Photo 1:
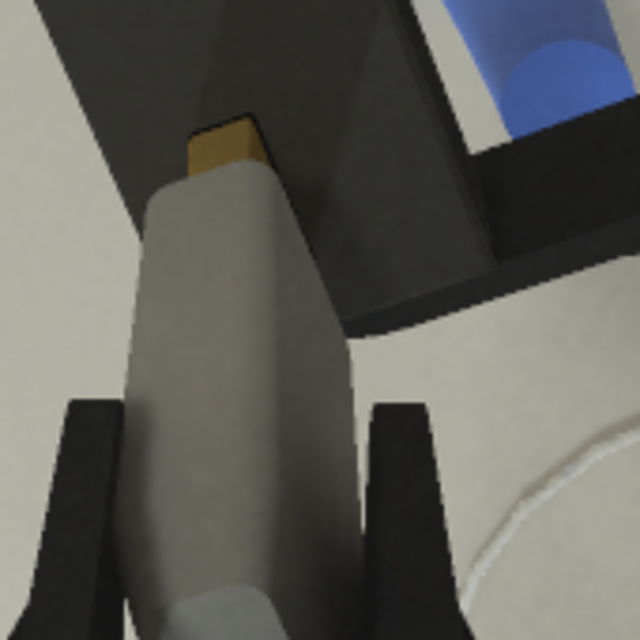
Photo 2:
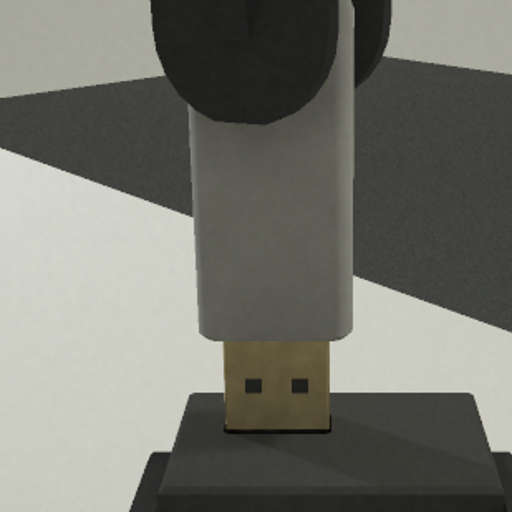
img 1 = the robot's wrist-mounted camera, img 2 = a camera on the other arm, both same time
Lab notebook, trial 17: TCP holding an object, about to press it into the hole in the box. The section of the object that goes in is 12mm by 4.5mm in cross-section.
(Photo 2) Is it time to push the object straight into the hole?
Yes. It's lined up and straight, so slide it straight in.

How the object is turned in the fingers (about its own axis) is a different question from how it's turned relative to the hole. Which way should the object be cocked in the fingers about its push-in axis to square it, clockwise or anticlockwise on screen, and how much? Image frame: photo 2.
clockwise, 22°

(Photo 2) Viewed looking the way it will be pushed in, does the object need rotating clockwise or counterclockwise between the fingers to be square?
clockwise
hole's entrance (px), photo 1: (252, 198)
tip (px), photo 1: (251, 199)
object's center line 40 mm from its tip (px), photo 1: (244, 536)
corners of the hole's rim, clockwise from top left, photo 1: (186, 134), (253, 110), (316, 262), (250, 284)
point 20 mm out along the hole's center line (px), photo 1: (250, 342)
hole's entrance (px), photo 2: (278, 423)
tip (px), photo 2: (278, 421)
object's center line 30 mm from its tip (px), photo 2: (273, 172)
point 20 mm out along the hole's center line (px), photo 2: (275, 262)
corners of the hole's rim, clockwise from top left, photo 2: (227, 413), (331, 413), (331, 433), (222, 433)
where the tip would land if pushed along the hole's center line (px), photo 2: (278, 423)
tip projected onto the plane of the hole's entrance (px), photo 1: (251, 198)
